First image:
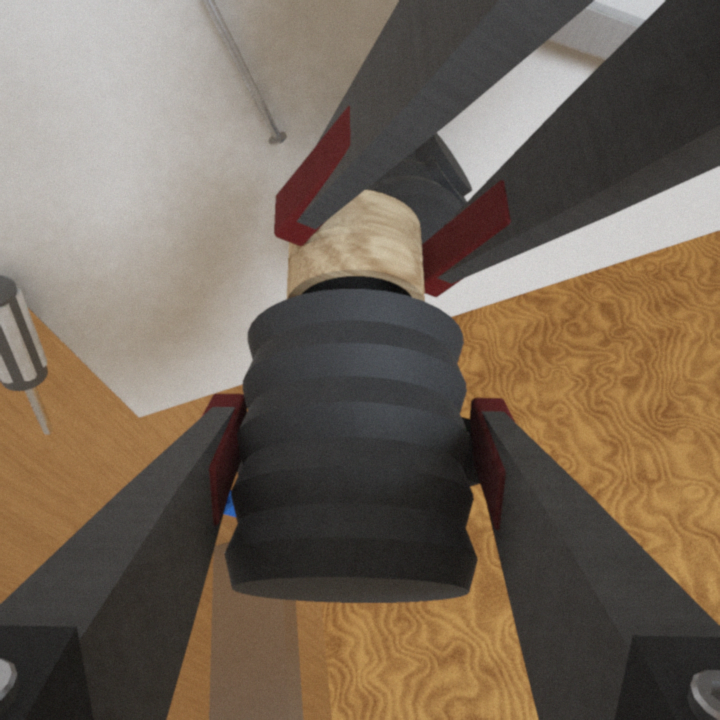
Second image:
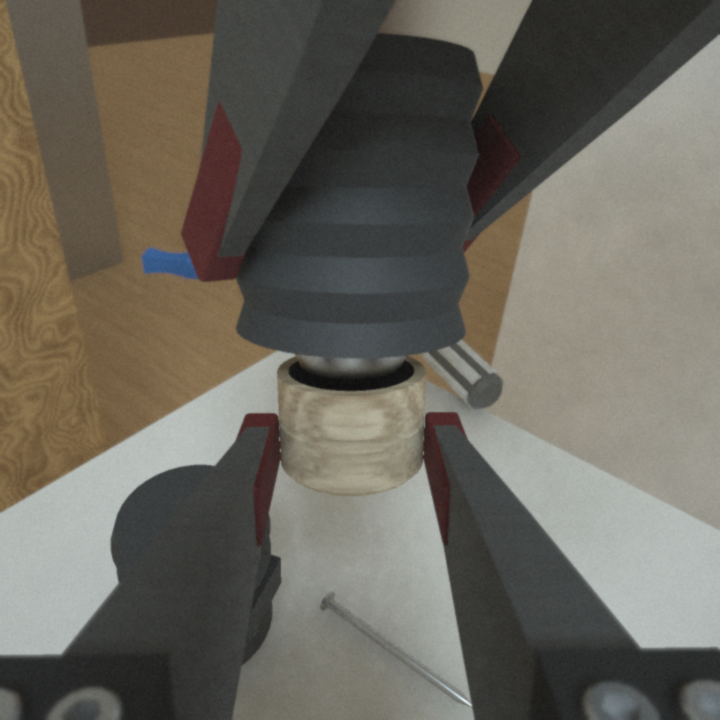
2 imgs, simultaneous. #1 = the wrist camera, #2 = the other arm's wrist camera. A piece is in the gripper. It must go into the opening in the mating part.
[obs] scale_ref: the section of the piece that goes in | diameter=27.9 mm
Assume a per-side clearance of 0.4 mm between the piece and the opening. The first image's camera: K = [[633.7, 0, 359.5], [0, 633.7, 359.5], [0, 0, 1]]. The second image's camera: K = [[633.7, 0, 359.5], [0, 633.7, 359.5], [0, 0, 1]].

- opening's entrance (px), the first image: [355, 308]
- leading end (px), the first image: [356, 313]
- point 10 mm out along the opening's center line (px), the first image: [355, 345]
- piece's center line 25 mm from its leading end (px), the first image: [354, 410]
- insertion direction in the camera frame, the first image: [-0.01, -0.90, 0.44]
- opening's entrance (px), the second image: [351, 369]
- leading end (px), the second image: [350, 363]
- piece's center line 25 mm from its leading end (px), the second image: [352, 252]
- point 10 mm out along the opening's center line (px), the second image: [351, 326]
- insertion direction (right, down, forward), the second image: [0.00, 0.95, 0.31]
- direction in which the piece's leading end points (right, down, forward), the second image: [-0.02, 0.96, 0.30]
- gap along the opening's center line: 1 mm
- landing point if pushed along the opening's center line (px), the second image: [350, 369]
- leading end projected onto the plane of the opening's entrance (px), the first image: [356, 308]
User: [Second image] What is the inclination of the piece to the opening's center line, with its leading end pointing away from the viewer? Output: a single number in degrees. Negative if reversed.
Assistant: -1
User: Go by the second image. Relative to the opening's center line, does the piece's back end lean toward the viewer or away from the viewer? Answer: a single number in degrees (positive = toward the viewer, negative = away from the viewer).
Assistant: -1
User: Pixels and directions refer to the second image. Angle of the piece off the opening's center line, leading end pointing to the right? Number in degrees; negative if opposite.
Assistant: -1
